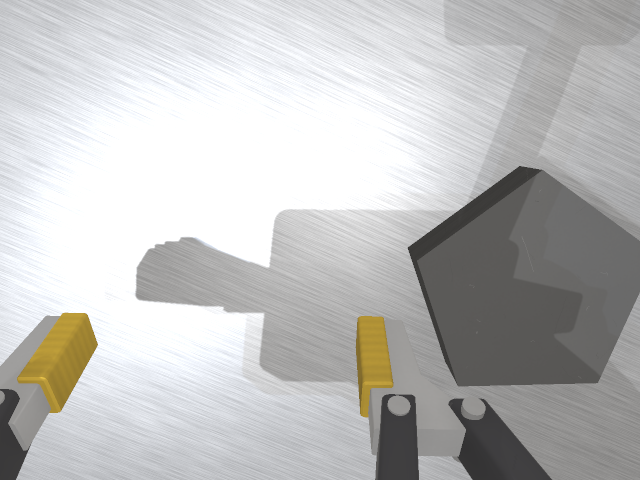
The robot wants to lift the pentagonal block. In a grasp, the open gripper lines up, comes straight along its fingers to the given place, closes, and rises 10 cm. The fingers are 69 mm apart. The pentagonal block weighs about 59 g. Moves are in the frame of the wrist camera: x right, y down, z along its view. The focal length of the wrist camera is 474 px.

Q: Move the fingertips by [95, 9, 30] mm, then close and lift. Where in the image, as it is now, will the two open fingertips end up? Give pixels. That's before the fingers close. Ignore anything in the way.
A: [427, 338] and [639, 341]

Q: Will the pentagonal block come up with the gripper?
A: No.
